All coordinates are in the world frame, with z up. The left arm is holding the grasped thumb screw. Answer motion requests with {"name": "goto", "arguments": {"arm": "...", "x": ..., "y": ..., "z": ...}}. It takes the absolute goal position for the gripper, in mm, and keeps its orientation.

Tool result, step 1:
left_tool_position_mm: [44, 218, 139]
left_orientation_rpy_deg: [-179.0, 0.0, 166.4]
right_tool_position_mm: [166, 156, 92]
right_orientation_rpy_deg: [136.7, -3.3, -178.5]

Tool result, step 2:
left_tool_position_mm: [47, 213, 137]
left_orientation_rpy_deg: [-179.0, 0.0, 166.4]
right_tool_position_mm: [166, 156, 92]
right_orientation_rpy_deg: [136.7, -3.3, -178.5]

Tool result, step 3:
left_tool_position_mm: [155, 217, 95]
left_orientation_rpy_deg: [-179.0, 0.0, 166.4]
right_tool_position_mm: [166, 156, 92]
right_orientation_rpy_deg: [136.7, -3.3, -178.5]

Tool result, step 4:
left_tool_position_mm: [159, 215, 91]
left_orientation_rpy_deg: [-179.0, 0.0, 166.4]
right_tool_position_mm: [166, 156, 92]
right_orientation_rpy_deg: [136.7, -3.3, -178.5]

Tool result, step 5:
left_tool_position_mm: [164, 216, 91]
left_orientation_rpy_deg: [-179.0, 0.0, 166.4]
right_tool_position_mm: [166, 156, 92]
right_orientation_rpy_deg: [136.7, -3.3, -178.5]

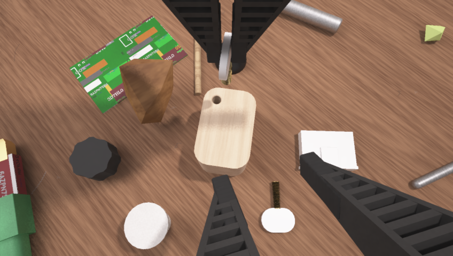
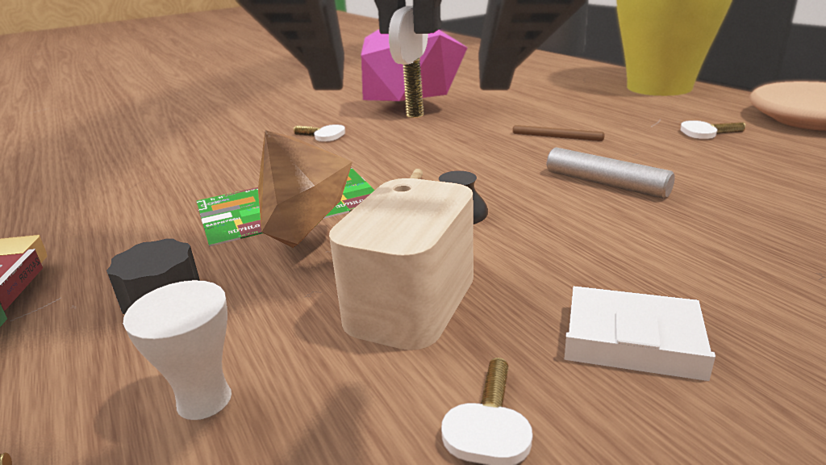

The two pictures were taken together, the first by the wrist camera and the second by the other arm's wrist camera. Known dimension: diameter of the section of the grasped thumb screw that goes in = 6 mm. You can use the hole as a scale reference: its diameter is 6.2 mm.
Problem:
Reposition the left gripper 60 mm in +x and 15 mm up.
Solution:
{"name": "goto", "arguments": {"arm": "left", "x": 224, "y": 216, "z": 106}}
